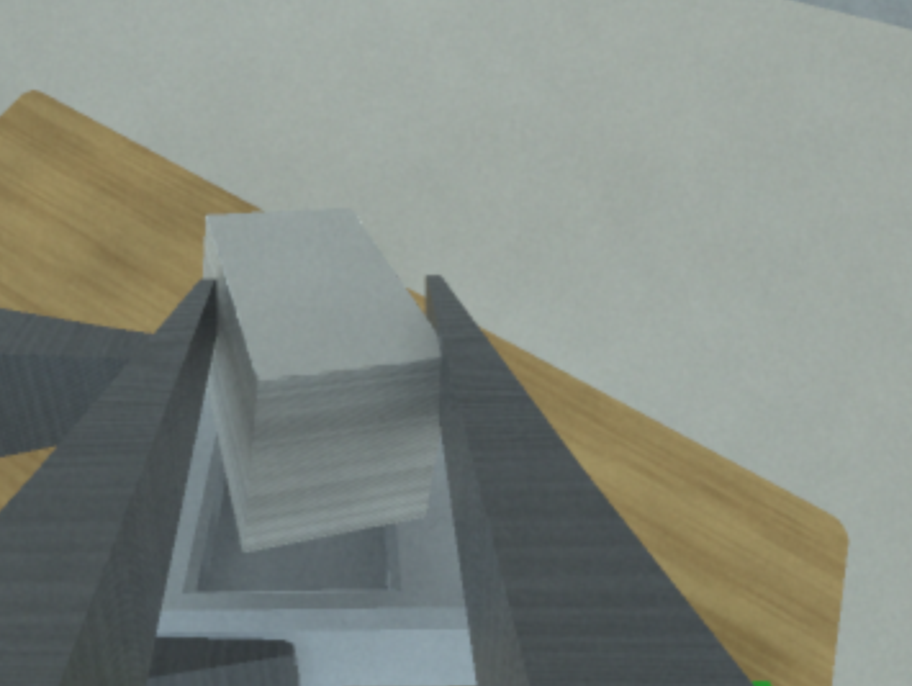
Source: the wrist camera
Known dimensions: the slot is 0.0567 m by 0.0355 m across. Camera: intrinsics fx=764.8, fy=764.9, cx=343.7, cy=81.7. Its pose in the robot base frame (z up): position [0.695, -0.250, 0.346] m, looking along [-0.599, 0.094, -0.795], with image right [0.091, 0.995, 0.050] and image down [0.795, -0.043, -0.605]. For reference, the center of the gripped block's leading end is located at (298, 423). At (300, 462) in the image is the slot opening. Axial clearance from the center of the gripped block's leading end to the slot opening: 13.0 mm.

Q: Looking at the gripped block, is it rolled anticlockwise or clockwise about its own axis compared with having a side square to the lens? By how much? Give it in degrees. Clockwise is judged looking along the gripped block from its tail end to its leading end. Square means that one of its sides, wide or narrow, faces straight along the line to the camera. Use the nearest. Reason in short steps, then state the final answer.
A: Across its leading end, its midline runs from (217, 435) to (373, 412)
Square to the camera, that would run from (217, 414) to (378, 431)
So it's rolled about 19° anticlockwise
So: 19 degrees anticlockwise
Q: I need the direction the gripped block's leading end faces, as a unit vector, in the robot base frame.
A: [0.57, -0.12, -0.81]
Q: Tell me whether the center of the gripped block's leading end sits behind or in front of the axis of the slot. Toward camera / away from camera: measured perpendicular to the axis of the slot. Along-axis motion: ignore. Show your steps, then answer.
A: Leading end at (298, 423), slot at (300, 462)
Gap along the axis ≈ 13.0 mm
Pushed straight in, it lands at (300, 473)
Its miss has a component of 10.9 px toward the viewer
Scale that way ≈ 3.58 px/mm
Offset = 10.9 / 3.58 = 3.0 mm
So: in front
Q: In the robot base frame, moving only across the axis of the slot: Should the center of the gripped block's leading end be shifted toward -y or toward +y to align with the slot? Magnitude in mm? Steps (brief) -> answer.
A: Move to the right ≈ 0.2 mm, along [0.02, 1.00, 0.01]
Move away from the viewer ≈ 3.0 mm, along [-0.81, 0.02, -0.58]
y: 0.2 × 1.0 + 3.0 × 0.02 = 0.3 mm
So: 0.3 mm +y
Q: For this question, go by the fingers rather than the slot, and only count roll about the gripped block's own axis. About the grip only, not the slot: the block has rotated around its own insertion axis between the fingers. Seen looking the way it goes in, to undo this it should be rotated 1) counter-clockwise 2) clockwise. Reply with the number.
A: 2
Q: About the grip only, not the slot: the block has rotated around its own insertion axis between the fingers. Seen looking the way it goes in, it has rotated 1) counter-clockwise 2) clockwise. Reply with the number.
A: 1
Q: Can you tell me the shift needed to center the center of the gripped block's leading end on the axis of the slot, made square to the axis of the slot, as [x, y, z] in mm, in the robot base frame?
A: [-2.5, 0.2, -1.8]
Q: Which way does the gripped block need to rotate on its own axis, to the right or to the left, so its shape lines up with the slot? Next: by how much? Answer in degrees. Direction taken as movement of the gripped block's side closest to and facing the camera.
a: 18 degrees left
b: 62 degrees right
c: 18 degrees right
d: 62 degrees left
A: a
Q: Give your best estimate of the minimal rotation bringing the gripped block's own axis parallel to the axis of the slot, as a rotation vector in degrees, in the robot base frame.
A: [6, -1, 4]
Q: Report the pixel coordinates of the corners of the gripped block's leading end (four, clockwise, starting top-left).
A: (198, 349), (335, 334), (425, 517), (242, 553)
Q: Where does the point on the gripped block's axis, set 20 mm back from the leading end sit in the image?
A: (307, 341)
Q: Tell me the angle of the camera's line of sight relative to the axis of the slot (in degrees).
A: 47
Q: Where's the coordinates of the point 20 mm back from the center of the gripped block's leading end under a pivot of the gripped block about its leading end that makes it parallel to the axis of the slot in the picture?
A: (295, 341)
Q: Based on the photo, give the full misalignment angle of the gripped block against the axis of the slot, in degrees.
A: 7
